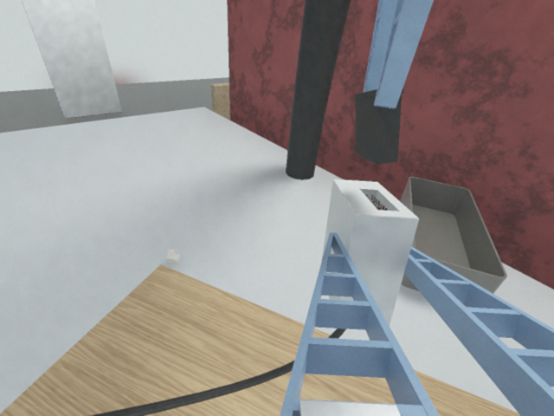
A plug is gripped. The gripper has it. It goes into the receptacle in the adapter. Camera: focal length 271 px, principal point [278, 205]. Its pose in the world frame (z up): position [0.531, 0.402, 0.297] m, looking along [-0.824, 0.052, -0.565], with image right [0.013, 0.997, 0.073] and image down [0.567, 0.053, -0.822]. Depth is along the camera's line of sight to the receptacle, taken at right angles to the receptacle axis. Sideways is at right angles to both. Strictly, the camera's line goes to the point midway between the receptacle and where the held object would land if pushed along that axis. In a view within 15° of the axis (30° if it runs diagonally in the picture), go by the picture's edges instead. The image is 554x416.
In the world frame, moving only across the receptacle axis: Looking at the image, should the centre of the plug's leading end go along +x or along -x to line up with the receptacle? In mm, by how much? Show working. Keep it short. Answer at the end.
Move right ≈ 4.8 mm, along [0.38, 0.92, 0.09]
Move to the far side ≈ 2.2 mm, along [-0.90, 0.39, -0.20]
x: 4.8 × 0.38 + 2.2 × -0.9 = -0.2 mm
Answer: 0.2 mm -x
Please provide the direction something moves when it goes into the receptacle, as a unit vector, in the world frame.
[0.22, 0.01, -0.98]
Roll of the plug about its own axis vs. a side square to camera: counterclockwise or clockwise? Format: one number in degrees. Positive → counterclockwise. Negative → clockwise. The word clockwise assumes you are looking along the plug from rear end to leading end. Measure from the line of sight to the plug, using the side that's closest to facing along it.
19
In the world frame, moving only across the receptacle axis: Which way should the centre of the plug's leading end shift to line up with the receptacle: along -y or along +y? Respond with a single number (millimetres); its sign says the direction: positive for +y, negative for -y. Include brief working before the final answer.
Move right ≈ 4.8 mm, along [0.38, 0.92, 0.09]
Move to the far side ≈ 2.2 mm, along [-0.90, 0.39, -0.20]
y: 4.8 × 0.92 + 2.2 × 0.39 = 5.3 mm
Answer: 5.3
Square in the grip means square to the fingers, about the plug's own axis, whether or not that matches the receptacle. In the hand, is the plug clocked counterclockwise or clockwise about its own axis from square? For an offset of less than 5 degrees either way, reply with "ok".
counterclockwise
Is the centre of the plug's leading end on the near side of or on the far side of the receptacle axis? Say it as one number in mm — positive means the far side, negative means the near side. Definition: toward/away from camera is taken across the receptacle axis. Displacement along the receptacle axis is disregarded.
-2.2
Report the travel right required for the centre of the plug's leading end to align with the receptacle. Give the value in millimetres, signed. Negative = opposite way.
4.8
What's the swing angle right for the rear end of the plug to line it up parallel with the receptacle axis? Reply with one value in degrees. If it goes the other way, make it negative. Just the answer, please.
9
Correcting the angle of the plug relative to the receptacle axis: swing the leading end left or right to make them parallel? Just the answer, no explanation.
left
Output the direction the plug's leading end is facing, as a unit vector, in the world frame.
[0.27, 0.15, -0.95]
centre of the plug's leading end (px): [374, 157]
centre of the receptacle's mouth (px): [377, 198]
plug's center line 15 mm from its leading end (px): [375, 120]
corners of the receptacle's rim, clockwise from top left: [359, 188], [377, 189], [400, 211], [377, 210]
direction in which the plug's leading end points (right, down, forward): [0.08, 0.94, 0.32]
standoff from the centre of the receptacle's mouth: 18.2 mm
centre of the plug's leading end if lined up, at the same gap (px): [386, 158]
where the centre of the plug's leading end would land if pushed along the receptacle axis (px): [366, 198]
